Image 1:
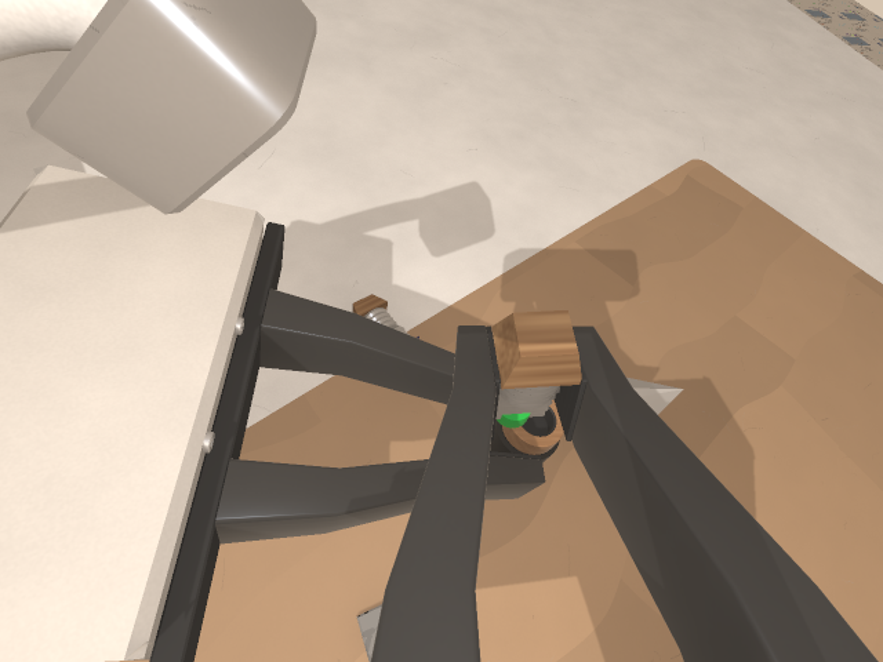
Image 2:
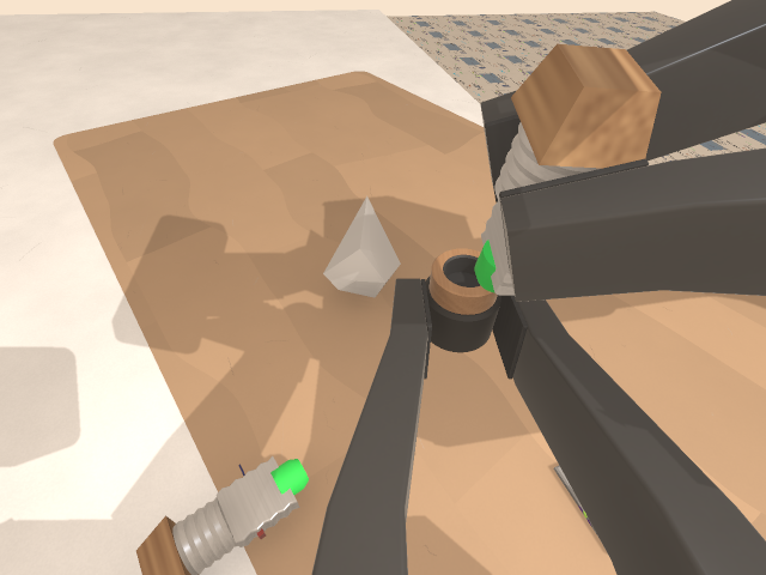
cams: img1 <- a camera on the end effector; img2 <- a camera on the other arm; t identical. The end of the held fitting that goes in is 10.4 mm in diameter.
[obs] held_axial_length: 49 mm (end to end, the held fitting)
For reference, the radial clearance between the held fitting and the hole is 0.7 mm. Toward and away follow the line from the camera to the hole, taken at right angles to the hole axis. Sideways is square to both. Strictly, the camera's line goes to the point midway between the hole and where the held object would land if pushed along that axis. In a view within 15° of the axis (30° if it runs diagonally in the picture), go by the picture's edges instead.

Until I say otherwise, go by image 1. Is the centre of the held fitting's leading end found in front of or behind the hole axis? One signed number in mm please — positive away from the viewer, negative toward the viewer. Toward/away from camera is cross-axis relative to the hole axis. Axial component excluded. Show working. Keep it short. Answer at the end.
Image 1: tip at (509, 414), hole at (537, 417)
Image 2: tip at (493, 279), hole at (466, 270)
Let g be the gap along the axis, d the offset away from image 1's camera, and s the offset to the right in image 1
s ≈ -7.2 mm
In image 1 it looks -4.4 mm out along the axis: 0.54 g + 0.84 d + 0.04 s = -4.4
In image 2 it looks 6.4 mm across the axis (right is positive): -0.91 d + 0.41 s = 6.4
Solving: g = 8.4 mm, d = -10.3 mm
Answer: -10.3

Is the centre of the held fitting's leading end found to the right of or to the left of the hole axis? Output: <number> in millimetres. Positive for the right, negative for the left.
-7.2

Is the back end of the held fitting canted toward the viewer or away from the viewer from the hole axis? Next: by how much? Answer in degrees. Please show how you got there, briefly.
If it were straight, the held fitting would be seen about 31° from end-on
It's seen about 22° from end-on
Its back end leans 31 - 22 = 9° toward the viewer, so its tip points away from the viewer
Answer: Toward, 9 degrees

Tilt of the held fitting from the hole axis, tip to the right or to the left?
Right
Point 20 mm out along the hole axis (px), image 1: (560, 388)
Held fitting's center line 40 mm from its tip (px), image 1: (536, 352)
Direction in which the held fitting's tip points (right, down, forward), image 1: [-0.02, 0.50, 0.87]
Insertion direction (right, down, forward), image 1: [-0.17, 0.57, 0.80]
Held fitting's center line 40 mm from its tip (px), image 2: (575, 124)
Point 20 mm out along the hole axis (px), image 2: (479, 208)
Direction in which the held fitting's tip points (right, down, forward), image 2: [-0.09, 0.58, 0.81]
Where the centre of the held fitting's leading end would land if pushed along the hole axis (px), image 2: (486, 303)
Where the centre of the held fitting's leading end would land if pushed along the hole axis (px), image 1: (501, 425)

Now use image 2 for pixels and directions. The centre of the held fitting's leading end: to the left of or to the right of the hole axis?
Right

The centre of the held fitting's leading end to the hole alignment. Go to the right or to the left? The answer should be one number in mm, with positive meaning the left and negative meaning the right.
6.9

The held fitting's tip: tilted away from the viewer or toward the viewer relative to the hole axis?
Away

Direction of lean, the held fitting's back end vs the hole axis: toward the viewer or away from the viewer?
Toward
